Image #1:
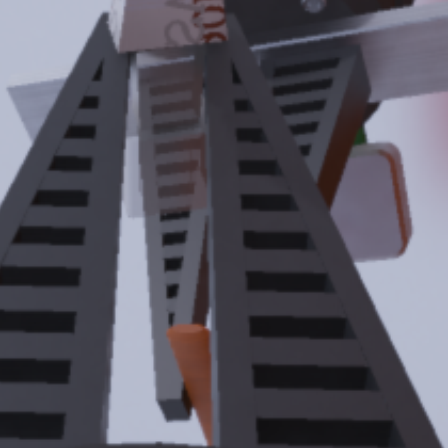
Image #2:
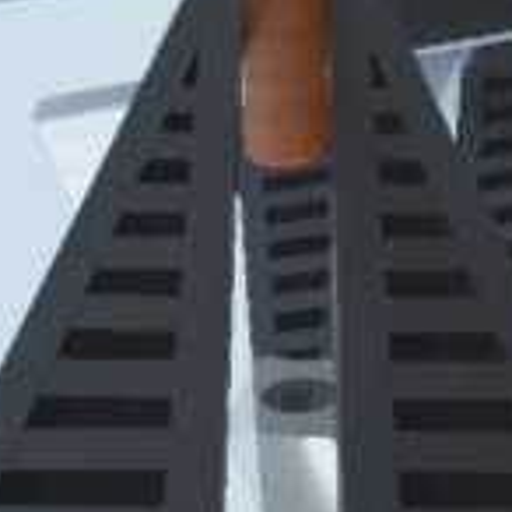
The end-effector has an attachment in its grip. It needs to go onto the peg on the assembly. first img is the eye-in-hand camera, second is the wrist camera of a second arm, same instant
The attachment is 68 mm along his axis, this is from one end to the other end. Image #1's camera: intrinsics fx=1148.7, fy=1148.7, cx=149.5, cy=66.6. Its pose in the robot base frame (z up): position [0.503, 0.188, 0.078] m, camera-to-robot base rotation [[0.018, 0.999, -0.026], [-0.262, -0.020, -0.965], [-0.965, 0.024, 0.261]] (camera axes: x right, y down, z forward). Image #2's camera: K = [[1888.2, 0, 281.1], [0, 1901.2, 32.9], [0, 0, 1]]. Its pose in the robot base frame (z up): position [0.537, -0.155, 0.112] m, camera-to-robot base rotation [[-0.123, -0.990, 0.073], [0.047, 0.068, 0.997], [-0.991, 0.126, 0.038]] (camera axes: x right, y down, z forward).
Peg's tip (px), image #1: [186, 328]
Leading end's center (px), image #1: [164, 193]
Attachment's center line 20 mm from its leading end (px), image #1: [166, 86]
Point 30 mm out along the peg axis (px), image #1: [132, 175]
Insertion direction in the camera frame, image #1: [0.27, 0.83, 0.48]
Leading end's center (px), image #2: [299, 395]
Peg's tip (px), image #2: [286, 159]
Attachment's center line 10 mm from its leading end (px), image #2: [330, 471]
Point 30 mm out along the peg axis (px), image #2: [288, 419]
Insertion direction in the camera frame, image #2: [-0.01, -0.87, -0.49]
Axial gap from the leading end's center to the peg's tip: 21.0 mm
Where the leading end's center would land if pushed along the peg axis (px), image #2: [297, 204]
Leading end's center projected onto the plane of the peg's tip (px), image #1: [199, 295]

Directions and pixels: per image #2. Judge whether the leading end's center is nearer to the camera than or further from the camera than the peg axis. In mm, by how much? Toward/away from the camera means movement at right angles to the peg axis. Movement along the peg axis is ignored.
7.1 mm nearer

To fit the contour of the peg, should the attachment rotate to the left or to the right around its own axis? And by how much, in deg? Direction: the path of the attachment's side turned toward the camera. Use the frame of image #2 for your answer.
31° right

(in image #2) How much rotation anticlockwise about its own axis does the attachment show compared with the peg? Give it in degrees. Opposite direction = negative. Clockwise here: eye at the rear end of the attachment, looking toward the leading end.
31

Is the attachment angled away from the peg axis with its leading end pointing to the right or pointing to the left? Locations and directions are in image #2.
Left

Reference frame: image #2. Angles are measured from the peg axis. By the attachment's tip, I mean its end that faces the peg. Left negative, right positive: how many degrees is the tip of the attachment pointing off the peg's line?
-17°

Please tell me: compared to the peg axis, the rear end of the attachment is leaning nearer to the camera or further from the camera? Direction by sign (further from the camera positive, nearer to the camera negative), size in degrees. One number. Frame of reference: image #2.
2

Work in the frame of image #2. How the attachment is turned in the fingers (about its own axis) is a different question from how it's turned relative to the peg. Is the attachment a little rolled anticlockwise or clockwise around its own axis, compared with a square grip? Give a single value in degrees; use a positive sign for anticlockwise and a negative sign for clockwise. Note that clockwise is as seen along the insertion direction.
13

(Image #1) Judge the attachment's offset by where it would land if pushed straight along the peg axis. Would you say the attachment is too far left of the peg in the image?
No

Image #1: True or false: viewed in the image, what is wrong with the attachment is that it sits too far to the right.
True
